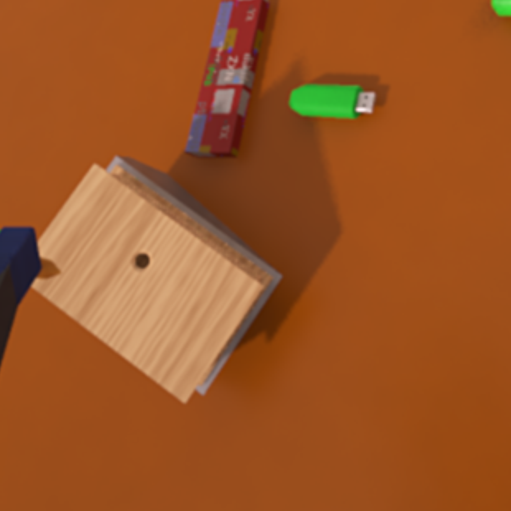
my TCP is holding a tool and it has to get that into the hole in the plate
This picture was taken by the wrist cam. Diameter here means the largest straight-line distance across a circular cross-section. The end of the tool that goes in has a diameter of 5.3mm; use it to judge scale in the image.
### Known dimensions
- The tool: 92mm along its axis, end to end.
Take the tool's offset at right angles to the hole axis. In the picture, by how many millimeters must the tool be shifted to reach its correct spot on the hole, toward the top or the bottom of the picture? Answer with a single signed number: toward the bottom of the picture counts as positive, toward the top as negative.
+4 mm
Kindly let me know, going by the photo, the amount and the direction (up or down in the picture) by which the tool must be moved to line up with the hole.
Down, 4 mm
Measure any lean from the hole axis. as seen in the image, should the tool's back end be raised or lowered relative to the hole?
it should be lowered.
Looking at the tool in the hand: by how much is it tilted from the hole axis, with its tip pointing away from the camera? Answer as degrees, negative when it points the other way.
-4
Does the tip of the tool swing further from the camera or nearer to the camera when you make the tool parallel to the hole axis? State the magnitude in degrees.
4° further
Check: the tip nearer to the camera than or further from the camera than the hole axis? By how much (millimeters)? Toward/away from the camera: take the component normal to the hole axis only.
1 mm further
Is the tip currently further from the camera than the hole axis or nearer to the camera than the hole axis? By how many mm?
1 mm further
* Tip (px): (60, 272)
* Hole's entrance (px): (141, 260)
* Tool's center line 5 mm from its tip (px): (51, 270)
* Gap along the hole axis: 68 mm
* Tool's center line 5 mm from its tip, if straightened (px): (52, 274)
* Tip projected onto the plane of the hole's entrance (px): (136, 250)
